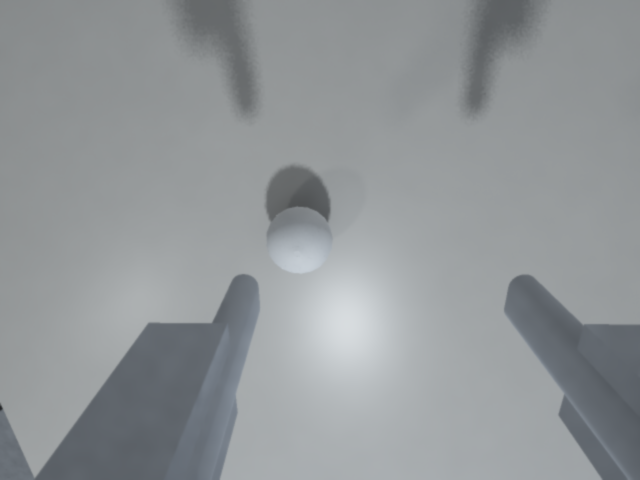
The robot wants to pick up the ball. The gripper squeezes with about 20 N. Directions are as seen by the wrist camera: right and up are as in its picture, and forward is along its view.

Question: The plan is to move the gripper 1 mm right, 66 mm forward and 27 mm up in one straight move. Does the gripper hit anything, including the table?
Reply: Yes.

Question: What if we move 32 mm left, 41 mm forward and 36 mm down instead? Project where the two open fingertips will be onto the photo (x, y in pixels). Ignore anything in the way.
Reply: [202, 364] and [391, 365]

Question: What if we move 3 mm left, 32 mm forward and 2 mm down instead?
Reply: [265, 291] and [463, 291]
